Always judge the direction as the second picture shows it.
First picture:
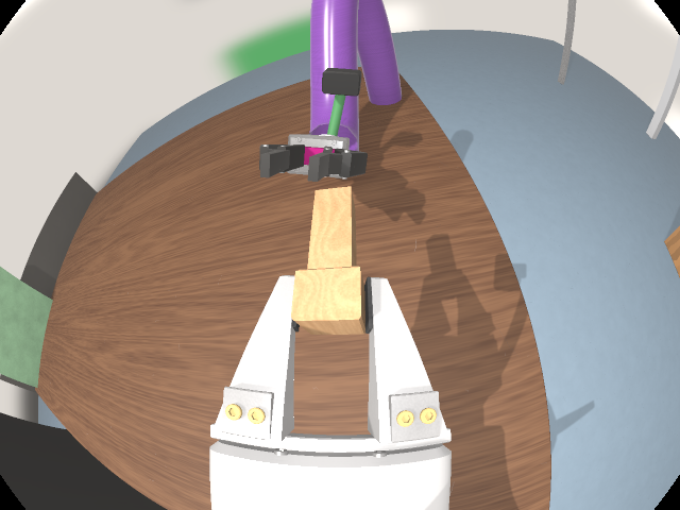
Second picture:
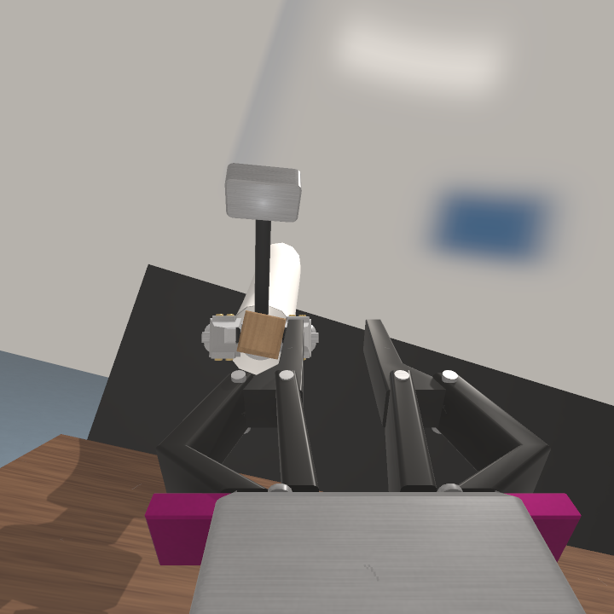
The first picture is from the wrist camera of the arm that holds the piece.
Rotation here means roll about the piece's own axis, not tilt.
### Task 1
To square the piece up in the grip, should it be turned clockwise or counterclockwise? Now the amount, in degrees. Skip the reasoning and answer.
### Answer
11.5° counterclockwise
